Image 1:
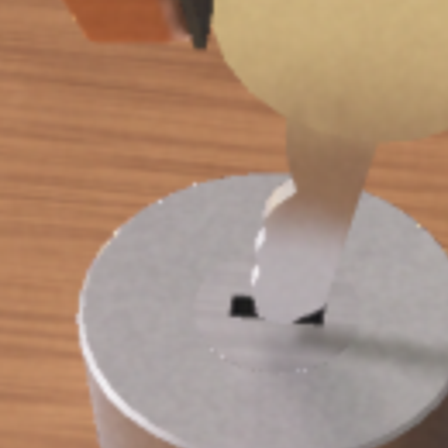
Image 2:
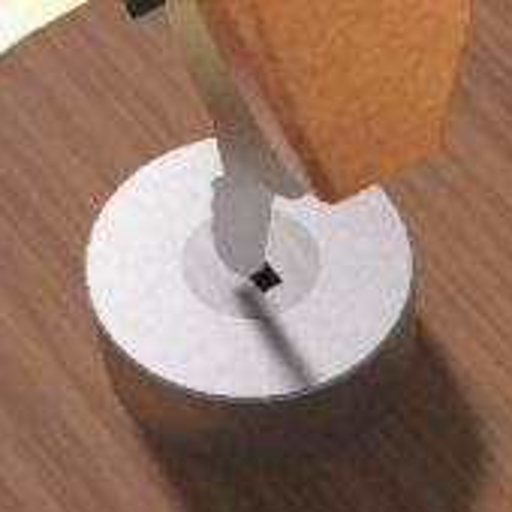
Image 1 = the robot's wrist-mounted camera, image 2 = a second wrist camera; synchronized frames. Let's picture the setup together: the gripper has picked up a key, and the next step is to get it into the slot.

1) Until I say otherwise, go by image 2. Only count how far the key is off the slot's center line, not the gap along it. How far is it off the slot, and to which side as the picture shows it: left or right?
1.7 mm to the left
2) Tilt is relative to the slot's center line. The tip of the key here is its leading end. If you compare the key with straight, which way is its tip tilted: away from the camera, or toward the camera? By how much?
Away from the camera, 11.9 degrees
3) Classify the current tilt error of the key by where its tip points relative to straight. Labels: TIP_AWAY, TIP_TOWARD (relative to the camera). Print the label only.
TIP_AWAY
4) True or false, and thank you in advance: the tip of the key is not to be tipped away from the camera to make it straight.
True
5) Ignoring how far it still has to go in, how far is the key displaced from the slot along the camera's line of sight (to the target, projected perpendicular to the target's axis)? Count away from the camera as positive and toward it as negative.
-0.9 mm
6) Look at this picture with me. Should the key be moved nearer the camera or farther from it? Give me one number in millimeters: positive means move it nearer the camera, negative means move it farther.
-0.9 mm
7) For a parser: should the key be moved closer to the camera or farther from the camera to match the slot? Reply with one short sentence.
It should be moved farther from the camera.
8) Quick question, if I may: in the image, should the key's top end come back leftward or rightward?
It should come back 6.4° leftward.
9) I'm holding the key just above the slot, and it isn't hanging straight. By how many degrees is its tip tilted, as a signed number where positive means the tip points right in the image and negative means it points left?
-6.4°
